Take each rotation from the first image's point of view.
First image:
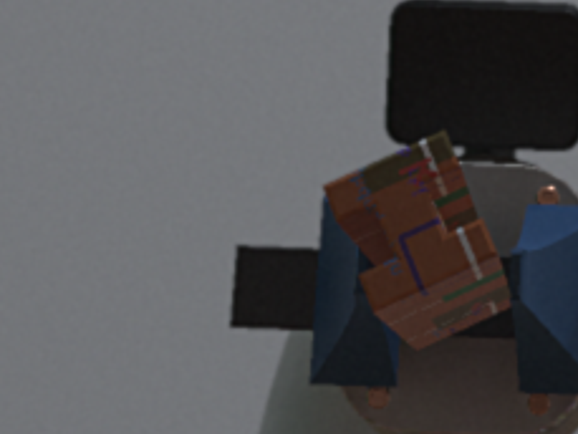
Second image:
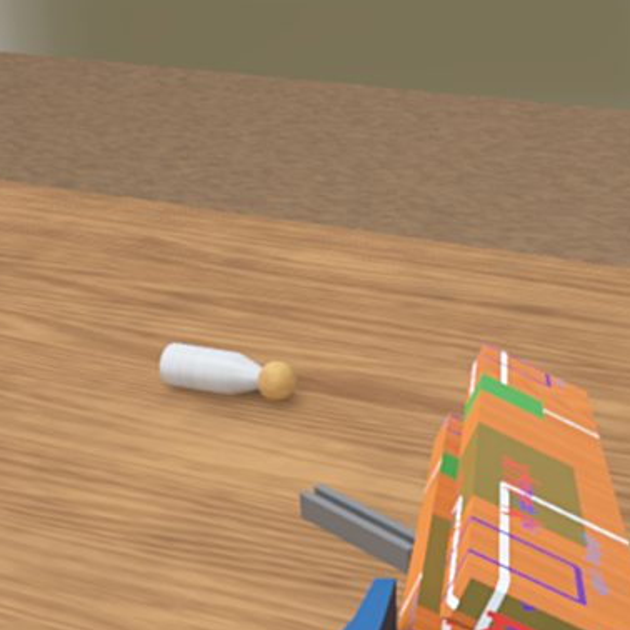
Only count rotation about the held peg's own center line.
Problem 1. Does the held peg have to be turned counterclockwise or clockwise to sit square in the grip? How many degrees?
Clockwise, 27 deg
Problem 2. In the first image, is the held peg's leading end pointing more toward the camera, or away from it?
Toward
